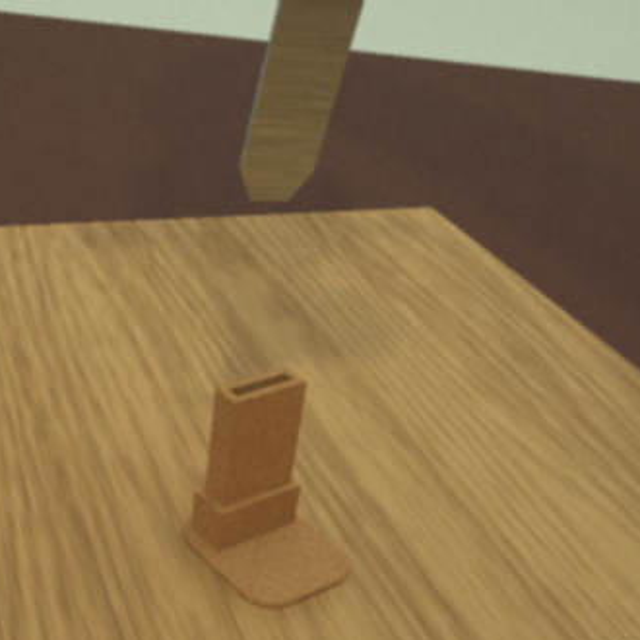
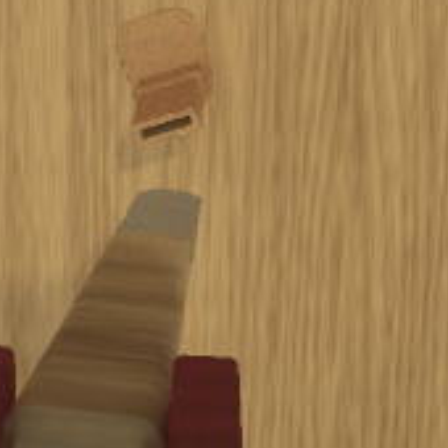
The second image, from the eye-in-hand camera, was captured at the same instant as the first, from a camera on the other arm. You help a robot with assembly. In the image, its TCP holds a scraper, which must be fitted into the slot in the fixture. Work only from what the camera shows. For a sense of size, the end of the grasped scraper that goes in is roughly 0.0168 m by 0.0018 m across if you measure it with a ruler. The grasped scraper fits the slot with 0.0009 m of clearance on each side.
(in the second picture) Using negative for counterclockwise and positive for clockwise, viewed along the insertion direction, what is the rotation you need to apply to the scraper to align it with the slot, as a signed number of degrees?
-22°
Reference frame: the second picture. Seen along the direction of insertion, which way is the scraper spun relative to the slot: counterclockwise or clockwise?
It's spun clockwise.
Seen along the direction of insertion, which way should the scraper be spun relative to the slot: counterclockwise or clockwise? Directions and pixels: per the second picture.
It should be spun counterclockwise.
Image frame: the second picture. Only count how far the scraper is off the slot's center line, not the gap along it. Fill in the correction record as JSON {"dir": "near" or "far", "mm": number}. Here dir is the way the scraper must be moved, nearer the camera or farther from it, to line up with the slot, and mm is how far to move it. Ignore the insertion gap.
{"dir": "far", "mm": 3}
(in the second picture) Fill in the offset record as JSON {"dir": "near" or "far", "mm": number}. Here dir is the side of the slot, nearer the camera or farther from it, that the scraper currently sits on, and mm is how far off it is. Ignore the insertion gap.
{"dir": "near", "mm": 3}
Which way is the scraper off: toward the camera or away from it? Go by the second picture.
Toward the camera, 3 mm.
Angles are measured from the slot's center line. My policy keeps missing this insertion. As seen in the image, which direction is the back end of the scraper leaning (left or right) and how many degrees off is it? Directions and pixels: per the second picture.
Left, 3 degrees
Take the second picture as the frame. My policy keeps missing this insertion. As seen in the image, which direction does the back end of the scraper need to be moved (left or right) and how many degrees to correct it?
Right, 3 degrees
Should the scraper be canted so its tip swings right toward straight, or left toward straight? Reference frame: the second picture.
Left
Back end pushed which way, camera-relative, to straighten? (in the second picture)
Away from the camera.
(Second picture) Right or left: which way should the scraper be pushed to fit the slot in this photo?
It should be pushed to the left.
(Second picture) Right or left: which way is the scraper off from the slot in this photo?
It's off to the right.
